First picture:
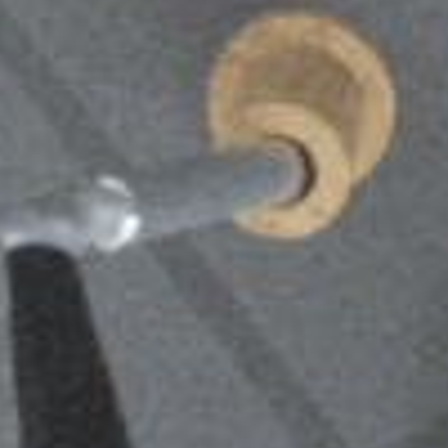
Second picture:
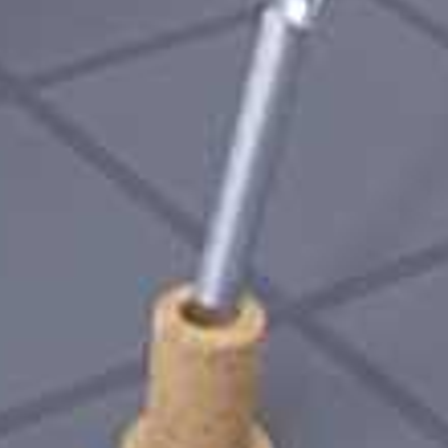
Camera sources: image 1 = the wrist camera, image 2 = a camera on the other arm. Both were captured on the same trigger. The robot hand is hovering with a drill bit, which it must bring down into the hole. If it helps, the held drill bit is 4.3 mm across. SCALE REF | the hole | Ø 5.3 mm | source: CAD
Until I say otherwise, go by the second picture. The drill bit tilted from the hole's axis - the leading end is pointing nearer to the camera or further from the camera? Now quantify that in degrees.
19 degrees nearer
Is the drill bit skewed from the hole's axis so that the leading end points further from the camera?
No
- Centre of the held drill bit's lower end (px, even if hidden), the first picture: [276, 168]
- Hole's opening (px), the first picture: [278, 171]
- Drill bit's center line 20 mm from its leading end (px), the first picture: [141, 203]
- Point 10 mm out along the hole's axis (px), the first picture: [262, 220]
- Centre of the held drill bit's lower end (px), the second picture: [215, 305]
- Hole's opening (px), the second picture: [209, 312]
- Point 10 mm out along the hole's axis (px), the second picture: [217, 213]
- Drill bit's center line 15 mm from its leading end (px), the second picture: [259, 136]
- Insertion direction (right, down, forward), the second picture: [-0.07, 0.73, 0.68]
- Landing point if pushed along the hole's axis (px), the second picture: [214, 312]
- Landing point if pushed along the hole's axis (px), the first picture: [278, 165]
